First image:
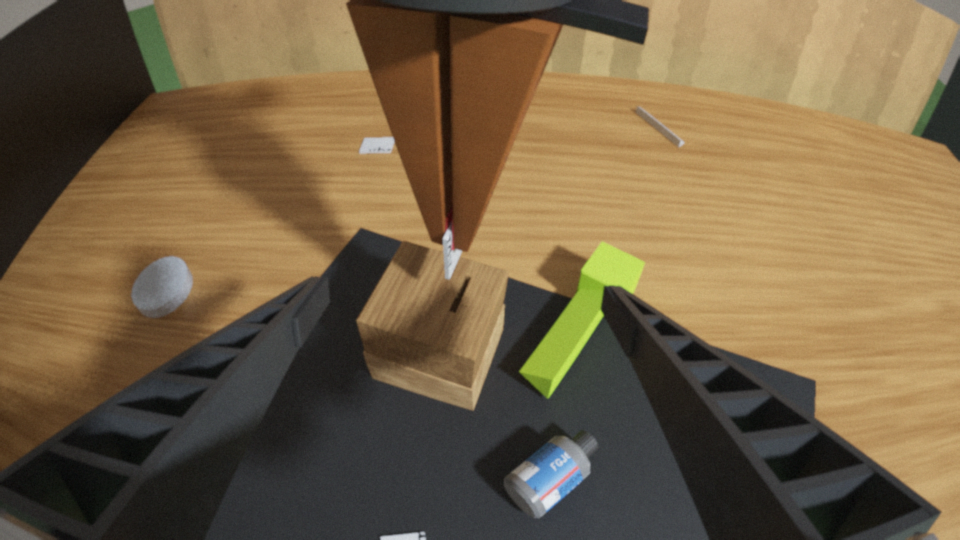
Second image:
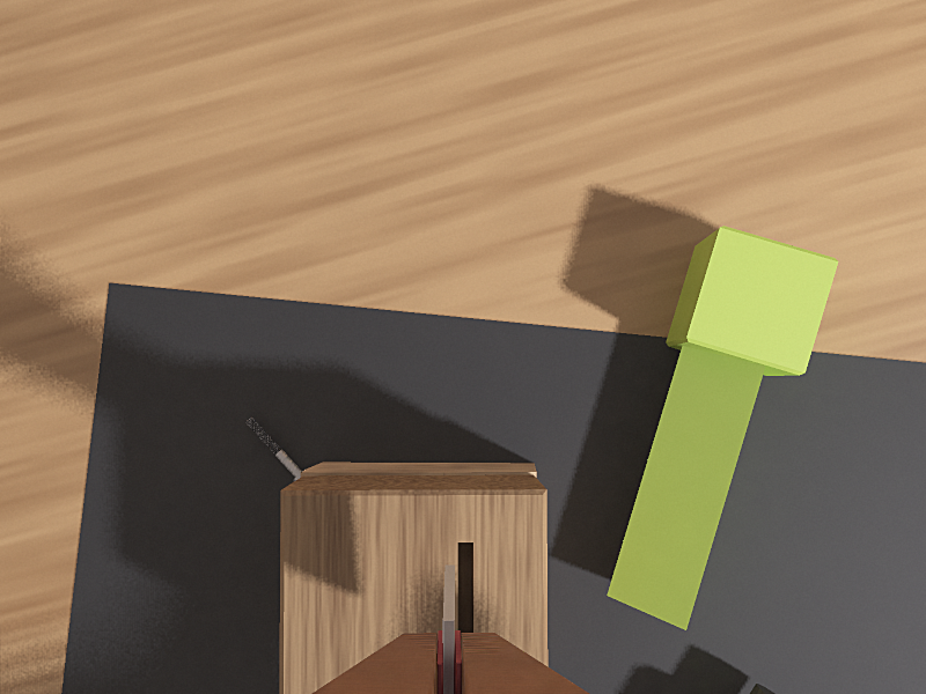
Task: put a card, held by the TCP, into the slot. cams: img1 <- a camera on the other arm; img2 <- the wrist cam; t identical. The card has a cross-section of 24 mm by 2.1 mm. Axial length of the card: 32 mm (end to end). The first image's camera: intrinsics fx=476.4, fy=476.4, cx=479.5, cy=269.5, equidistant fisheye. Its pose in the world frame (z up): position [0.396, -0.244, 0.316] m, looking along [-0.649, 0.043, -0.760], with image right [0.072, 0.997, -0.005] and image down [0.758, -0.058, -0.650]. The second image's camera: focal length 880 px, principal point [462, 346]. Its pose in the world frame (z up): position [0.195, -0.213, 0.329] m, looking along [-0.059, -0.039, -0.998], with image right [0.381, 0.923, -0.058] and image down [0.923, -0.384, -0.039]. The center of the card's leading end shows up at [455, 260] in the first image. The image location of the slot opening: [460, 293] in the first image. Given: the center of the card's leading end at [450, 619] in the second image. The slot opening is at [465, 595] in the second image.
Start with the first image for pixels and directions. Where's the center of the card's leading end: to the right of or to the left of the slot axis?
Left
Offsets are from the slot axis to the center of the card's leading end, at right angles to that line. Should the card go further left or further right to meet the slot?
right
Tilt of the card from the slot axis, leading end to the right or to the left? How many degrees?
Right, 2°
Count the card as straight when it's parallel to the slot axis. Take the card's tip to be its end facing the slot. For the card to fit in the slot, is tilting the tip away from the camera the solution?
No
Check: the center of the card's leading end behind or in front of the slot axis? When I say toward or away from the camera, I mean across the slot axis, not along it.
Behind
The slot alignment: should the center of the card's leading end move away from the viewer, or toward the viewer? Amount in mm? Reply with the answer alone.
Toward, 2.1 mm
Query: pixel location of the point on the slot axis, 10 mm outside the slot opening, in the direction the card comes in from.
[461, 282]
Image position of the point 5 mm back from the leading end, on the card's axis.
[455, 254]
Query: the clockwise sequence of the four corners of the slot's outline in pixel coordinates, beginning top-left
[465, 275], [471, 277], [455, 313], [448, 310]
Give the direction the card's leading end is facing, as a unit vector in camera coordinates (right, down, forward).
[-0.03, 0.56, 0.83]
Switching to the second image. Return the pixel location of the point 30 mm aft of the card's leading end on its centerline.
[449, 680]
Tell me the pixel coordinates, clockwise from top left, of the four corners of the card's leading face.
[445, 564], [454, 564], [455, 673], [445, 673]
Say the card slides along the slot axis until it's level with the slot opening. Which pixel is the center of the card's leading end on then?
[449, 591]
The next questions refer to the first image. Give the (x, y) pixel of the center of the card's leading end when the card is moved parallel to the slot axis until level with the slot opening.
[454, 290]
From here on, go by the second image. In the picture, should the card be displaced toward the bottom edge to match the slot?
Yes
